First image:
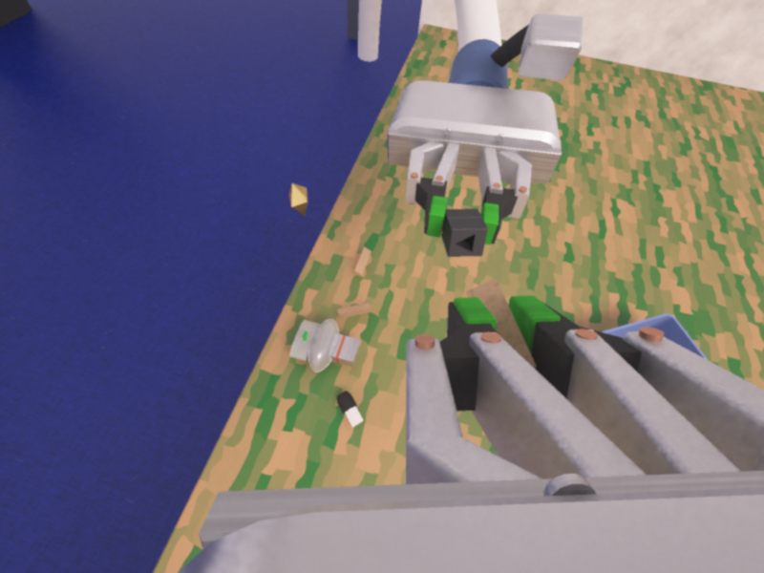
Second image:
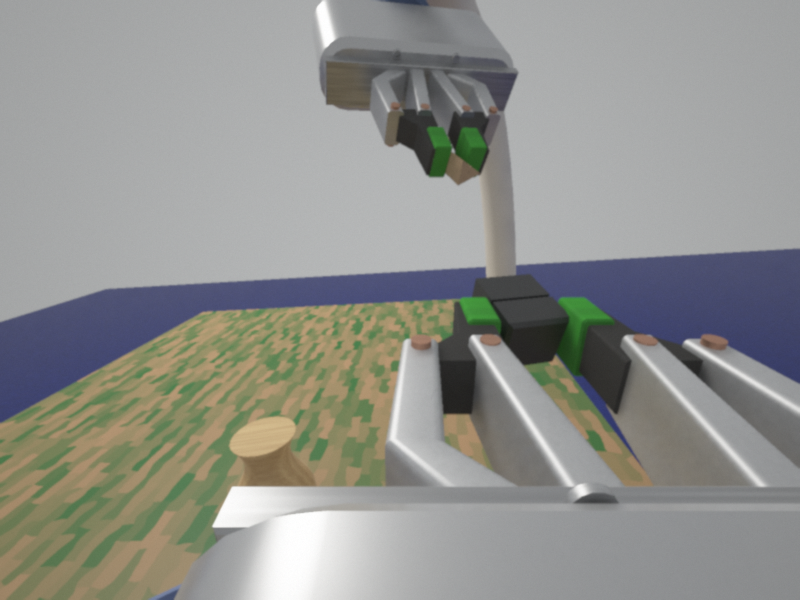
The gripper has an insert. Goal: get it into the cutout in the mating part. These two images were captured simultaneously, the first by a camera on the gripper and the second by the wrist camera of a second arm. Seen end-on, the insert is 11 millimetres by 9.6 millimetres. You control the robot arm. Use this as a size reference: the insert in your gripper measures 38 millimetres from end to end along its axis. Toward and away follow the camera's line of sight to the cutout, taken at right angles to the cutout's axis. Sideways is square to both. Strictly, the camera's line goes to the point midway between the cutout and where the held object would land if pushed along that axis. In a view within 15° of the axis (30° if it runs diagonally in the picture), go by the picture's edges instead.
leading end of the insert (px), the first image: [484, 290]
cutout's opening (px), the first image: [467, 243]
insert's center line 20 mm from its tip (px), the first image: [500, 332]
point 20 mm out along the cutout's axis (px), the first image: [476, 265]
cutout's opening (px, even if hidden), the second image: [497, 297]
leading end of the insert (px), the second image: [467, 173]
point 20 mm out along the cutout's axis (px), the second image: [473, 267]
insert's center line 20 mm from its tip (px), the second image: [451, 160]
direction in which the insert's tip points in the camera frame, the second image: [0.23, 0.58, -0.78]
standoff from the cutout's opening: 65 mm
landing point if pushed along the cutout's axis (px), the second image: [545, 238]
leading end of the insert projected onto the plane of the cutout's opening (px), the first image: [450, 207]
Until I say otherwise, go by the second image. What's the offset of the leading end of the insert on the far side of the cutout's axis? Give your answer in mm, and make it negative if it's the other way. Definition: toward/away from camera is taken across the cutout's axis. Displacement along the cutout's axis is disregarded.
-6
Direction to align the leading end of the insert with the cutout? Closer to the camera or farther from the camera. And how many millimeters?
farther, 6 mm
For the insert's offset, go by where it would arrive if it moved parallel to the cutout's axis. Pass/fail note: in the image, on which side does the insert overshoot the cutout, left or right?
Right
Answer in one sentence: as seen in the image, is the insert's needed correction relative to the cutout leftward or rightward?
Its needed correction is leftward.
